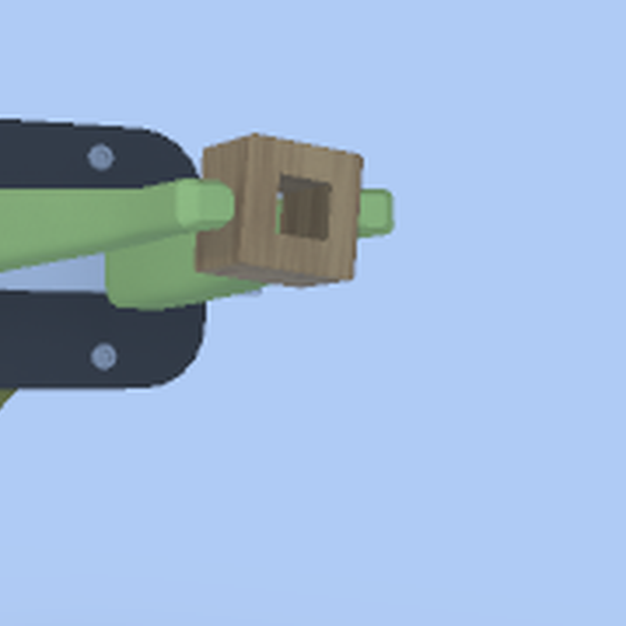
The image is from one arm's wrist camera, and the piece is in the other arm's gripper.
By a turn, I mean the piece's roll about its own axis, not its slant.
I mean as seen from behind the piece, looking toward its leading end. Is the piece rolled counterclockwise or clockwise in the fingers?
counterclockwise
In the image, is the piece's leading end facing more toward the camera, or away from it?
toward
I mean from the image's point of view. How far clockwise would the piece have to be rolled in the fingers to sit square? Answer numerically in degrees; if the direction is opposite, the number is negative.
-7
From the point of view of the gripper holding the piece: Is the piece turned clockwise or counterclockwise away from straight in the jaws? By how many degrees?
counterclockwise, 7°
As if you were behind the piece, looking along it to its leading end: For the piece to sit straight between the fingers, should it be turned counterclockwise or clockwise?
clockwise
